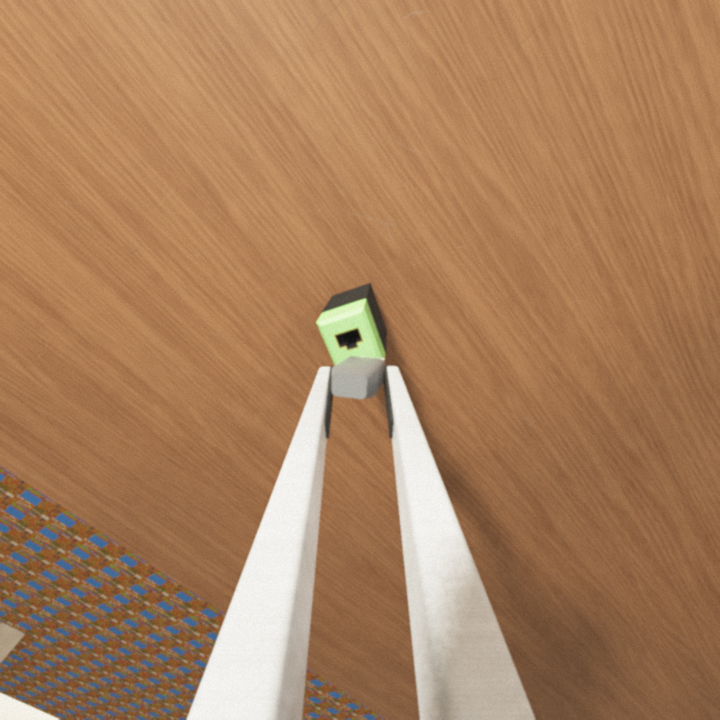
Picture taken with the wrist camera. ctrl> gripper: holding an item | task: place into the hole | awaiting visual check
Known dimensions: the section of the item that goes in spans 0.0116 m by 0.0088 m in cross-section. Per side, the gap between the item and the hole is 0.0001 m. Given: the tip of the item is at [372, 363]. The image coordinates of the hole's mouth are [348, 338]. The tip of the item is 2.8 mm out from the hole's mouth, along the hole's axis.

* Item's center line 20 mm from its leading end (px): [362, 372]
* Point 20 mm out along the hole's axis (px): [343, 355]
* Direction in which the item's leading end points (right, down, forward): [0.24, -0.18, 0.95]
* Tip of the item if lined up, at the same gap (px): [348, 340]
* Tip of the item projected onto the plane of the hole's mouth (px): [372, 361]
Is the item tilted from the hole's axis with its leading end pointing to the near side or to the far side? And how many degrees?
Far side, 13°
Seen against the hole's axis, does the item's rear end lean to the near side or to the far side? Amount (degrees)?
Near side, 13°
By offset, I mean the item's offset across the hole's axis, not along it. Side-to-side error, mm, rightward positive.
14 mm
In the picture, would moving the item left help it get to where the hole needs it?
Yes
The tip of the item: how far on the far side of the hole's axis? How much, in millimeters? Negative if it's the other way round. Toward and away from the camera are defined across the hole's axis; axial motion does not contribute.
9
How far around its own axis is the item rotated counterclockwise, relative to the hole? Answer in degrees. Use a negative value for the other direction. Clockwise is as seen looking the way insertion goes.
-20
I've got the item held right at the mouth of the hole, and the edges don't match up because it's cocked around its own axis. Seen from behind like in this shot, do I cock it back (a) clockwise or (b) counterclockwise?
b
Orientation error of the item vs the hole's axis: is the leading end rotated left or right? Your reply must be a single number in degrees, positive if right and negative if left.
12
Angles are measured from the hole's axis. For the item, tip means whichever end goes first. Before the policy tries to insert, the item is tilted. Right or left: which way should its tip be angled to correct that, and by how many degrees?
Left, 12 degrees
